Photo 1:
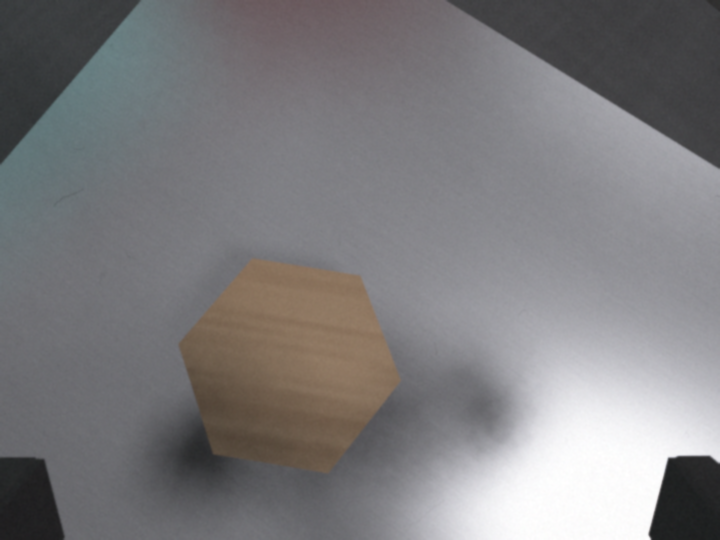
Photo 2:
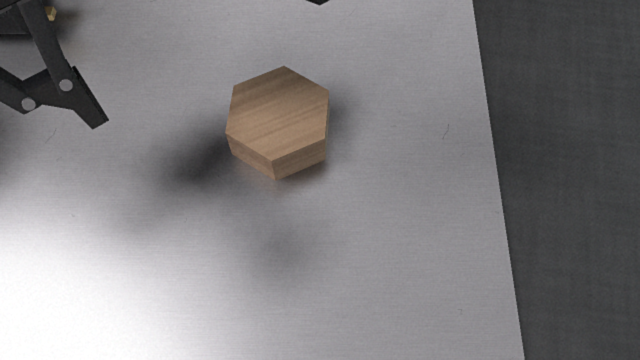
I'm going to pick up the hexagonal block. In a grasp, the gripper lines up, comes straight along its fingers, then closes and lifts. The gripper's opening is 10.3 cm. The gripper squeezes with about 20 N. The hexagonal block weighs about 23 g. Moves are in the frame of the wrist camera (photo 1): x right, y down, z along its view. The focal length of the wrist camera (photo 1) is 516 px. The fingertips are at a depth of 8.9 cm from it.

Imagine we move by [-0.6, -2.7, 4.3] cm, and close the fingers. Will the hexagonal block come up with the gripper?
Yes
